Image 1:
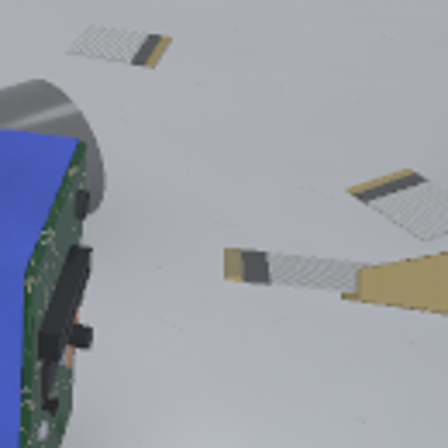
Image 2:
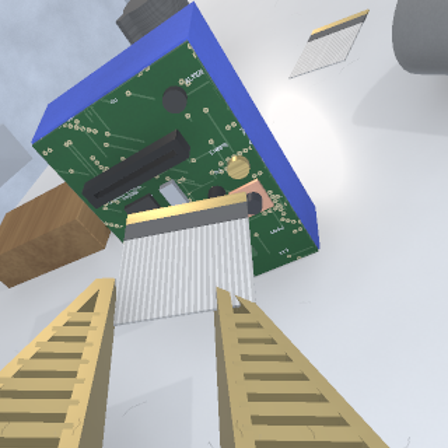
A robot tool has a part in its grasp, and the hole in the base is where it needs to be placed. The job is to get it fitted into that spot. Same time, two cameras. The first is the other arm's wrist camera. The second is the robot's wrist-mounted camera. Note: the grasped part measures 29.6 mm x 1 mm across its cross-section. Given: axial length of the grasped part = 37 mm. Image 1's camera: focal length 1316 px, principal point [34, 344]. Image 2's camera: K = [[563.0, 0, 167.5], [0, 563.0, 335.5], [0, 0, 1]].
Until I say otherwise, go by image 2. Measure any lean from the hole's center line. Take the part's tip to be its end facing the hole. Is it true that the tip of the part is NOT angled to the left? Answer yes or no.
no
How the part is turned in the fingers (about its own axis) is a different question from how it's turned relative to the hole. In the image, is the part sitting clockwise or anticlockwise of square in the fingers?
anticlockwise
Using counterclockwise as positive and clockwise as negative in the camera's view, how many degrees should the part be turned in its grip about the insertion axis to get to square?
-15°
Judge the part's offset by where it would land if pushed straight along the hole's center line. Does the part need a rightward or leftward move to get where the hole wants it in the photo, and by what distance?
Leftward, 15.2 mm
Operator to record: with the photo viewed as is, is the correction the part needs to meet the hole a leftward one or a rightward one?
Leftward
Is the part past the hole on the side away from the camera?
No
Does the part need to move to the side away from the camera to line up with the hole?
Yes
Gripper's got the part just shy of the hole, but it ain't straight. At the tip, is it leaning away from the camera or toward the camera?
Away
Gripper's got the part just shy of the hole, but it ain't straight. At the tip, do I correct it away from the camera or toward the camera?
Toward
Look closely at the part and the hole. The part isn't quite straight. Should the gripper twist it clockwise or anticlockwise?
anticlockwise
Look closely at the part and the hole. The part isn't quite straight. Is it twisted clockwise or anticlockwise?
clockwise
